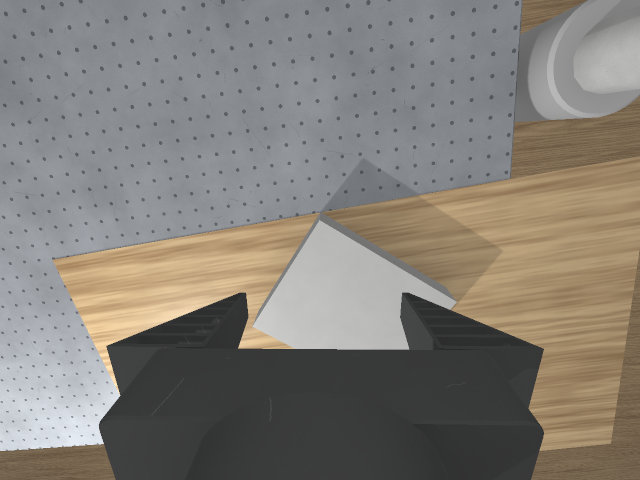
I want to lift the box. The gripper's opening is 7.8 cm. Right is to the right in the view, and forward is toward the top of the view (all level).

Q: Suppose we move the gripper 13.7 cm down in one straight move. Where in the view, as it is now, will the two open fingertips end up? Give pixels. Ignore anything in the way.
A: (284, 227) and (368, 227)

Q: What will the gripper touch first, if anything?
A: Nothing

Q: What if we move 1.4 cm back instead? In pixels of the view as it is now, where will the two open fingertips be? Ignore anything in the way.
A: (249, 327) and (398, 328)

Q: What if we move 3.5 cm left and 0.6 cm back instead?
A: (182, 313) and (332, 313)

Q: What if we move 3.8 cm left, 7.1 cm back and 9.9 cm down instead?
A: (238, 316) and (326, 316)

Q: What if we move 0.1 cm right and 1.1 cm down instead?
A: (253, 294) and (398, 294)

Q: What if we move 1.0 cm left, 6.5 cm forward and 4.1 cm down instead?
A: (239, 165) and (377, 163)

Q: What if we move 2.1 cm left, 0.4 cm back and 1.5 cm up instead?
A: (196, 328) and (362, 328)

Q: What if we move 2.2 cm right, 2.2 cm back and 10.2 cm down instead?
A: (305, 264) and (399, 264)

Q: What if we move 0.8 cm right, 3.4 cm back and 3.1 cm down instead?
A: (275, 326) and (397, 327)
